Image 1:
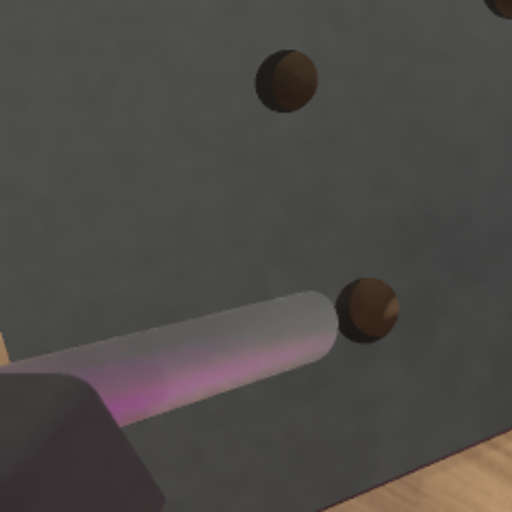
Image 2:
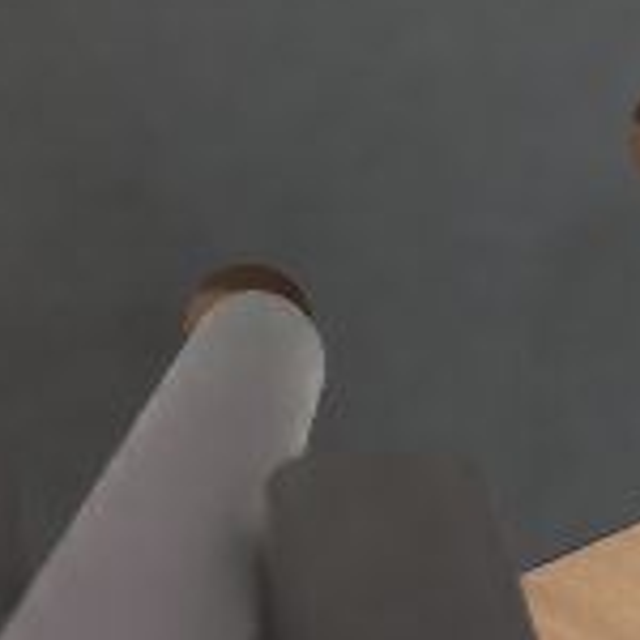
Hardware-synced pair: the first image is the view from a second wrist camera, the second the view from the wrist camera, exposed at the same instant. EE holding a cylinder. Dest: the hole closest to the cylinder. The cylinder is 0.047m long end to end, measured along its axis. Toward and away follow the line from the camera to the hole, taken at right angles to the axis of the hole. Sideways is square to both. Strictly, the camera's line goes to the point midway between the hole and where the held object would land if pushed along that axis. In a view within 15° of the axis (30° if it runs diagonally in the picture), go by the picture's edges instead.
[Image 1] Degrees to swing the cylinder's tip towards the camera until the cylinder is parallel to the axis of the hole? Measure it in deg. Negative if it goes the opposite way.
-9
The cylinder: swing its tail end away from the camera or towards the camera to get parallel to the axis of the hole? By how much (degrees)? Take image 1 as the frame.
9° towards
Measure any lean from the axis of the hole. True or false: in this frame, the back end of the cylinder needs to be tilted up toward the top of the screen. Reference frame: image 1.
False
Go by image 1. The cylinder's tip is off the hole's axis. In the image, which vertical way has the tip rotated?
Down
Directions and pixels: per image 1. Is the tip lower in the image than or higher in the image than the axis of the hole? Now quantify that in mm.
0.7 mm higher
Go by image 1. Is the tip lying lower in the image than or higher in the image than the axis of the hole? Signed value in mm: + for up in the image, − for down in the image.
0.7
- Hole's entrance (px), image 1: (366, 310)
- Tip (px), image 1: (315, 324)
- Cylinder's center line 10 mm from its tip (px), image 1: (206, 356)
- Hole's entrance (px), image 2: (249, 329)
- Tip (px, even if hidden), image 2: (258, 356)
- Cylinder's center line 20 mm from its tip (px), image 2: (193, 502)
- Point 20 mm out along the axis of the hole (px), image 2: (281, 476)
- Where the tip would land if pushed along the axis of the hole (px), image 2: (249, 313)
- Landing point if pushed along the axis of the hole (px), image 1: (366, 302)
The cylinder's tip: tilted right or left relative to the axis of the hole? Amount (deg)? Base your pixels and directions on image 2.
10° right
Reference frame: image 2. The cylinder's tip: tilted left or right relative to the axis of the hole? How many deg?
10° right
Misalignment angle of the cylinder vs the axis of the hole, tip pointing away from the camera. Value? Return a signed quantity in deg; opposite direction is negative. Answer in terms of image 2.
5
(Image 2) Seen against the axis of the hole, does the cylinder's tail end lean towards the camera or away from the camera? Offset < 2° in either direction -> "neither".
Towards
